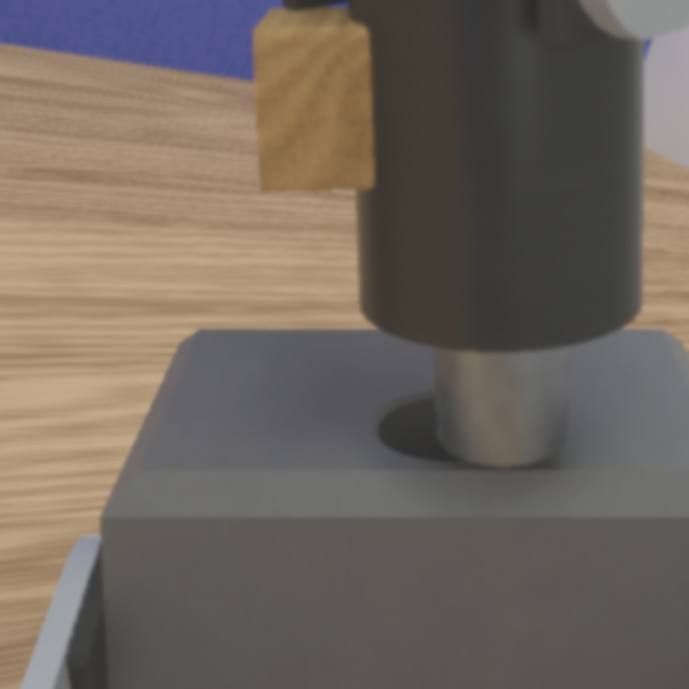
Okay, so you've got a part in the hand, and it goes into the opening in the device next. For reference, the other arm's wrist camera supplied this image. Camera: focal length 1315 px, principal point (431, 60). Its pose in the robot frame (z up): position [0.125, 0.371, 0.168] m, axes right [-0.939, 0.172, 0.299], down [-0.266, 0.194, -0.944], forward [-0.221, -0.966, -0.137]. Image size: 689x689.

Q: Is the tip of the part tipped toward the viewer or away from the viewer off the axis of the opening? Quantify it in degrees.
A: toward, 1°
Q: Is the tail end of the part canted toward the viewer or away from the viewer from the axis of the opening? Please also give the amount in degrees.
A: away, 1°
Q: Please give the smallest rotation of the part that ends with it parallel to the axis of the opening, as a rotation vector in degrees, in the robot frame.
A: [-2, -1, 1]
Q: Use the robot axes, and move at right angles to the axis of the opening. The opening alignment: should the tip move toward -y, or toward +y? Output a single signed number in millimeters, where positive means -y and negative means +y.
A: 4.4
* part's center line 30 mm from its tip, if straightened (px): (507, 64)
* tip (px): (502, 436)
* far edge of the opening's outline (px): (449, 392)
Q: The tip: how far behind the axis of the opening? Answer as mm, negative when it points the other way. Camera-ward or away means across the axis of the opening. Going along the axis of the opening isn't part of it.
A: -3.5
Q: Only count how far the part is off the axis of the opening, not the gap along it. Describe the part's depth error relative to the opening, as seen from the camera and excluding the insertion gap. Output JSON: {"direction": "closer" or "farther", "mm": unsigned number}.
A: {"direction": "closer", "mm": 3.5}
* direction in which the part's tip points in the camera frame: [0.03, 0.98, 0.17]
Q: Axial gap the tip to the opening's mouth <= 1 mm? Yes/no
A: yes
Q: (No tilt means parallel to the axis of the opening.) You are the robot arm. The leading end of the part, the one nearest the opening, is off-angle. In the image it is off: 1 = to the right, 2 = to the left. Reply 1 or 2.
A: 1
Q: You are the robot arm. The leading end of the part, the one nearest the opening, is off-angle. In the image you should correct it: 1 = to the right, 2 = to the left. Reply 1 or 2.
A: 2
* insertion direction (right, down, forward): [0.00, 0.98, 0.20]
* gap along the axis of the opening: 0.8 mm
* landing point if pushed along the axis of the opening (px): (502, 445)
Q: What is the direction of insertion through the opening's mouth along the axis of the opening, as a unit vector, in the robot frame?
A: [-0.30, 0.00, -0.95]
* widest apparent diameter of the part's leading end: 126 px
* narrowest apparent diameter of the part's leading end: 57 px
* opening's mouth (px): (447, 423)
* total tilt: 2°
